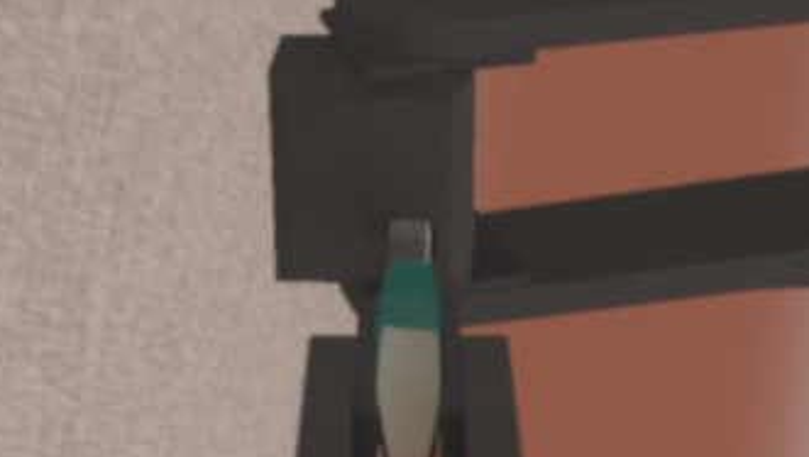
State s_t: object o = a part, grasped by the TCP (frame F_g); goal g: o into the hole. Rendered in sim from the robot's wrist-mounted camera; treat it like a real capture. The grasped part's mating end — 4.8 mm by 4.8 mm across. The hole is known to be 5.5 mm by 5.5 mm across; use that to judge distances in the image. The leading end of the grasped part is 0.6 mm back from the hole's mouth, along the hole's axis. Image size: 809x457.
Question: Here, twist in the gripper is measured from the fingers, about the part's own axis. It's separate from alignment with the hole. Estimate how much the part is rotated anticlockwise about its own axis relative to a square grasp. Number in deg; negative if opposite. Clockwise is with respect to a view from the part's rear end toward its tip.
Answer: 0
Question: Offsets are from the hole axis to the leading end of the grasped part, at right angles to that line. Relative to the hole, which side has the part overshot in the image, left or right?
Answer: Left
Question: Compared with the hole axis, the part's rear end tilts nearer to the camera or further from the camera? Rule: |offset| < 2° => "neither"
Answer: neither
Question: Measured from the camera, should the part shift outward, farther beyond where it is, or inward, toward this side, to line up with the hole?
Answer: Outward
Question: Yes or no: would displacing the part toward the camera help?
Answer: No
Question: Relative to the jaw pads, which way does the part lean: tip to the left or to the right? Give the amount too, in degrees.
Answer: 0°
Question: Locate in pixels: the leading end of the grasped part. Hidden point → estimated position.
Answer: (409, 236)
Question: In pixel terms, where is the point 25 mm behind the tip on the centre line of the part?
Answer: (409, 331)
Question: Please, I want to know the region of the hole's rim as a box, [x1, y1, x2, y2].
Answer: [392, 221, 436, 262]
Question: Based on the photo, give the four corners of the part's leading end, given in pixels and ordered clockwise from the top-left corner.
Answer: (390, 218), (429, 218), (429, 253), (390, 253)
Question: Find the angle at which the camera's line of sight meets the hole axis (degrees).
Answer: 26°
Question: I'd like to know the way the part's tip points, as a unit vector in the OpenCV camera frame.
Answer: [0.00, -0.43, 0.90]
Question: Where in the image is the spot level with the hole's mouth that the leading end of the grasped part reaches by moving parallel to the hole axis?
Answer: (410, 234)
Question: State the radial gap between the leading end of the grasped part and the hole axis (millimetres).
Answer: 1 mm
